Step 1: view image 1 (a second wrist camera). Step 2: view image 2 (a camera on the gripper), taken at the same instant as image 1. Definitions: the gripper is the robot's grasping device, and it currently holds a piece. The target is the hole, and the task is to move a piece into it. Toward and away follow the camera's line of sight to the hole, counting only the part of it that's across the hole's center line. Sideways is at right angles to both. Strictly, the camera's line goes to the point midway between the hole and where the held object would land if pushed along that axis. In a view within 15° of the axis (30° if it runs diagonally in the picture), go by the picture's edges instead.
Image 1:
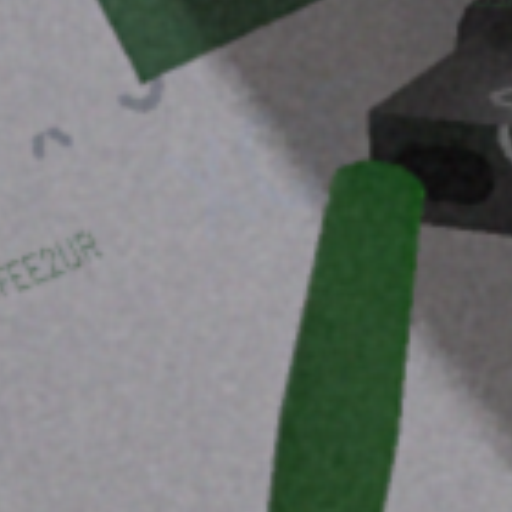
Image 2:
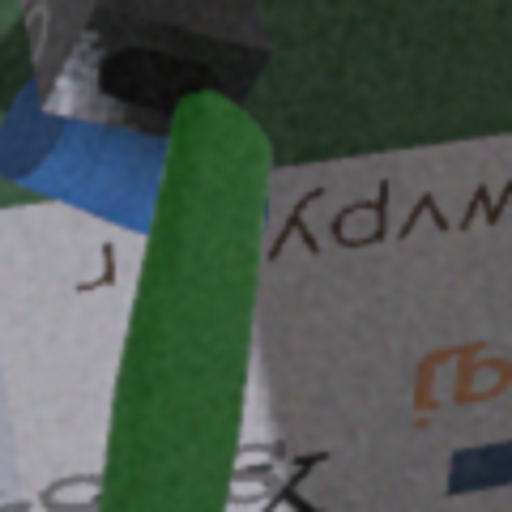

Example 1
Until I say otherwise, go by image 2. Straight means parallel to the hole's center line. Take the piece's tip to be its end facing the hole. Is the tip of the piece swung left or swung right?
It's swung right.
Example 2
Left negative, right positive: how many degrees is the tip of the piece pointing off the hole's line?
12°
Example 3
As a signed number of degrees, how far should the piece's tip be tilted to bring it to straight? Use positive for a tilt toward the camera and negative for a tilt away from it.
+17°
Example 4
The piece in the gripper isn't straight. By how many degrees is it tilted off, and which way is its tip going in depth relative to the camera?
17°, tip away from the camera
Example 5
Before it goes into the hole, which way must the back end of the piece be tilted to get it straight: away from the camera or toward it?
The back end must be tilted 17° away from the camera.
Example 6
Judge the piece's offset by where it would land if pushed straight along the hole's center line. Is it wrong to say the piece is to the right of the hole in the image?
No
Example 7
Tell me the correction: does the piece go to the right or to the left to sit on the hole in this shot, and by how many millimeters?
To the left, 5.8 millimeters
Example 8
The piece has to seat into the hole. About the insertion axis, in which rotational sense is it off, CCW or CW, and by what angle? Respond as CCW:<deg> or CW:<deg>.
CW:14
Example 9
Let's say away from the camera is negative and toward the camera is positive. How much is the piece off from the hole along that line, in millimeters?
-4.6 mm
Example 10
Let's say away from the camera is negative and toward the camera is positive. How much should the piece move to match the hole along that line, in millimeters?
+4.6 mm
